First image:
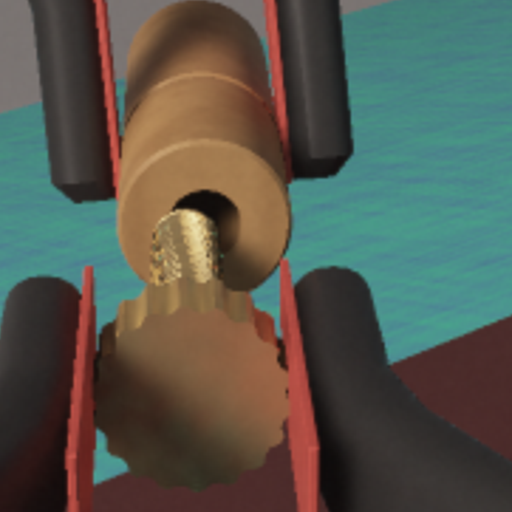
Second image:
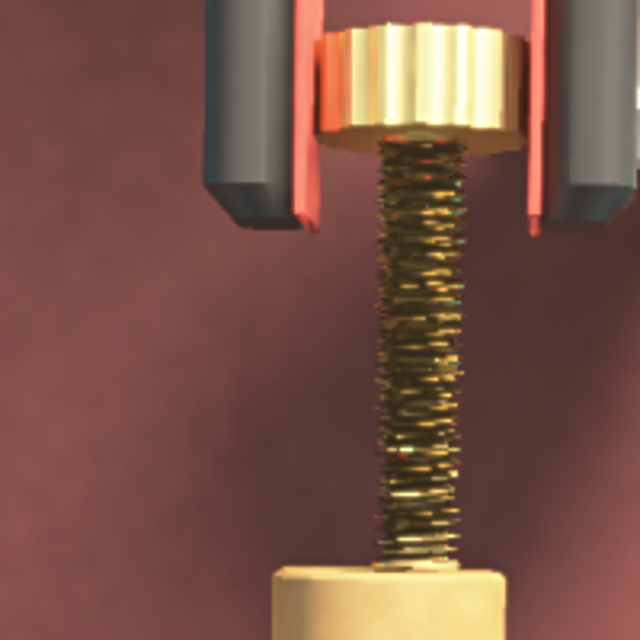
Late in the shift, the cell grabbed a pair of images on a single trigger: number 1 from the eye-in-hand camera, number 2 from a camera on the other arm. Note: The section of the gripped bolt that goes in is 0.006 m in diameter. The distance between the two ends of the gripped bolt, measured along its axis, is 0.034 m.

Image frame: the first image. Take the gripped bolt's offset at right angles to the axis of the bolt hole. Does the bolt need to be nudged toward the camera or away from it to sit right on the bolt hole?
Toward it
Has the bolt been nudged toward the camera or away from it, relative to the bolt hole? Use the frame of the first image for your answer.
Away from it
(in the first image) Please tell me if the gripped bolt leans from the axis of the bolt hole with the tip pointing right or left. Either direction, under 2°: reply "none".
none
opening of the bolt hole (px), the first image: (204, 224)
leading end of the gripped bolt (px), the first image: (186, 240)
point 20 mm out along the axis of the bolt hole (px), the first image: (209, 310)
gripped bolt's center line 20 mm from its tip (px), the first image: (188, 328)
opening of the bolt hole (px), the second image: (389, 571)
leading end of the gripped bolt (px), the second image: (415, 568)
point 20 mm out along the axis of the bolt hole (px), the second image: (394, 259)
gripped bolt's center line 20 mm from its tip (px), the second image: (420, 259)
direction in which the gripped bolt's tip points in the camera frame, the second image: [-0.01, 1.00, 0.08]
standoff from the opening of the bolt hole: 0 mm
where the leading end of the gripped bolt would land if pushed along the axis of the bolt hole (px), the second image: (415, 571)
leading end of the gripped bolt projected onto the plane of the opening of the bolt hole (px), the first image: (186, 239)
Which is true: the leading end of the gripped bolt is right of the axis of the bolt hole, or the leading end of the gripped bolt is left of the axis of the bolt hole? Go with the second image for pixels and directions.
right
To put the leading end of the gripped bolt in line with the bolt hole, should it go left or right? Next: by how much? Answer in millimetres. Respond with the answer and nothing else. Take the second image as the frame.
left, 2 mm
